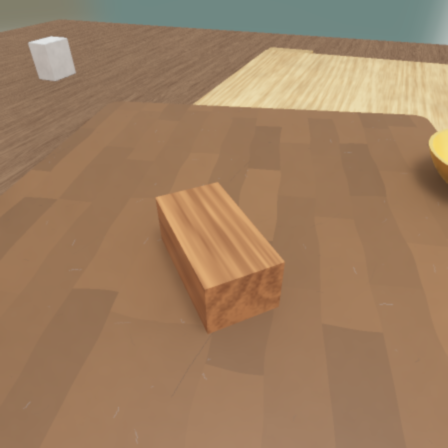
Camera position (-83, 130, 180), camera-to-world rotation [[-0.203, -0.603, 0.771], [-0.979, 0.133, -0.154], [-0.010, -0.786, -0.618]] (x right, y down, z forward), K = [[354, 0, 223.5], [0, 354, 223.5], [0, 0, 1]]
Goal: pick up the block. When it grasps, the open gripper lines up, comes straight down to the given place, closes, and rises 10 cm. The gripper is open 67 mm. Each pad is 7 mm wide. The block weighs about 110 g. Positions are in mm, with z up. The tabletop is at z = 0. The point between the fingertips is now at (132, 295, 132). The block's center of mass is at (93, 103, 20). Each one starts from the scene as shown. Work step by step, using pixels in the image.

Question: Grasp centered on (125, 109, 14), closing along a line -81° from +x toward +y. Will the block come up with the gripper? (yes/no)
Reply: Open fingertips: (153, 237) and (238, 217)
Their height above the table: 14 mm
Way in: clear.
The fingers overlap it by 25 mm from their tips.
Width at the pads: 48 mm
Once gripped, the pads press on it head-on.
Weight: about 110 g
Center of mass: (213, 248), 33 mm horizontally from the middle of where it's gripped
The pads can hold that.
Answer: yes

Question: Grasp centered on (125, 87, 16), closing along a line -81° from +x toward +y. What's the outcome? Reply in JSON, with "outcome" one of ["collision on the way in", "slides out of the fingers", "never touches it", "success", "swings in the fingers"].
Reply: Open fingertips: (183, 231) and (265, 211)
Their height above the table: 16 mm
Way in: a finger hits the block at (172, 205).
Answer: {"outcome": "collision on the way in"}
